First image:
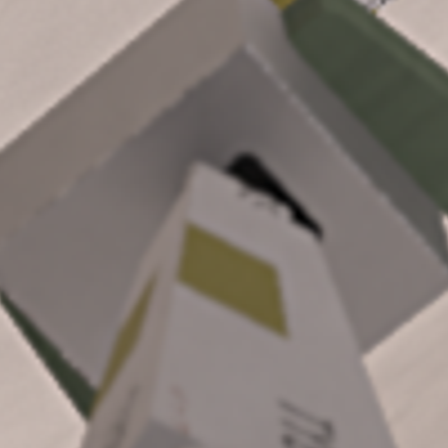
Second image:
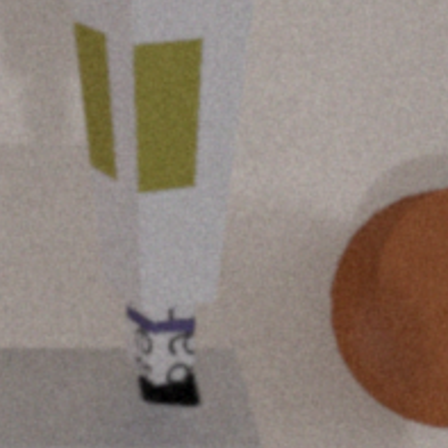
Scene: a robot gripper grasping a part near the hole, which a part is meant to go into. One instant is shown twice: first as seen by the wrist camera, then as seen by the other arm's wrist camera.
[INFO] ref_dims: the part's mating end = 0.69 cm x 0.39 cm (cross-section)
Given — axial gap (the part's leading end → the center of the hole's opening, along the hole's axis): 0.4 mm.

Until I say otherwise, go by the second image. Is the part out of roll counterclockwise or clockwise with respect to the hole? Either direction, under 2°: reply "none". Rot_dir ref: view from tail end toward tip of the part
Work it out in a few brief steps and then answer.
Across its tip, its midline runs from x=142, y=376 to x=173, y=371
Matched to the hole, that would run from x=141, y=374 to x=175, y=373
So it's rolled about 20° counterclockwise
Answer: Counterclockwise
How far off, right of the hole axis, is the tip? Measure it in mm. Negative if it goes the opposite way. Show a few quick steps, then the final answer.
Tip at x=158, y=374, hole at x=168, y=388
Gap along the axis ≈ 0.4 mm
Pushed straight in, it lands at x=158, y=378
Its miss has a component of 11.0 px left
Scale that way ≈ 11.81 px/mm
Offset = 11.0 / 11.81 = 0.9 mm
Answer: -0.9
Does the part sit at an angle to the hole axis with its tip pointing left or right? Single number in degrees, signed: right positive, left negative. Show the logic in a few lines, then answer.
Tip at x=158, y=374
20 mm back along its center line: x=158, y=143
If it were straight, that would be at x=165, y=145
The difference has a component of 7.1 px left
At about 12.37 px/mm, that's 7.1 / 12.37 = 0.6 mm
Its tail end leans asin(0.6 / 20) = 2° that way, so its tip points right
Answer: +2
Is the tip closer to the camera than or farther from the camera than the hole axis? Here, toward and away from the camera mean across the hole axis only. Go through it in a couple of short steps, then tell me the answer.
The second image: tip at x=158, y=374, hole at x=168, y=388
The first image: tip at x=227, y=202, hole at x=258, y=215
Let g be the gap along the axis, d the offset away from the second image's camera, and s the offset to the right in the second image
s ≈ -0.9 mm
In the second image it looks 1.2 mm out along the axis: 0.92 g + 0.39 d = 1.2
In the first image it looks -1.1 mm out along the axis: 0.39 g - 0.82 d - 0.43 s = -1.1
Solving: g = 0.4 mm, d = 2.0 mm
Answer: Farther
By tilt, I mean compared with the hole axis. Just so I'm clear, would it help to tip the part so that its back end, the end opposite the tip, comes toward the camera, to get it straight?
Yes
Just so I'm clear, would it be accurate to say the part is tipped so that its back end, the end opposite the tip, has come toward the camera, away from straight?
No
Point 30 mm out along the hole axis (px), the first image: x=287, y=429
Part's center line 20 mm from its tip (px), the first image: x=228, y=334
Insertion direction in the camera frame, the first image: [-0.01, -0.49, 0.87]
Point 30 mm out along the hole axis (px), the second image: x=181, y=32
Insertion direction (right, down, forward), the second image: [0.00, 0.91, 0.41]
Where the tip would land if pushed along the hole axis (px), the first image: x=227, y=199
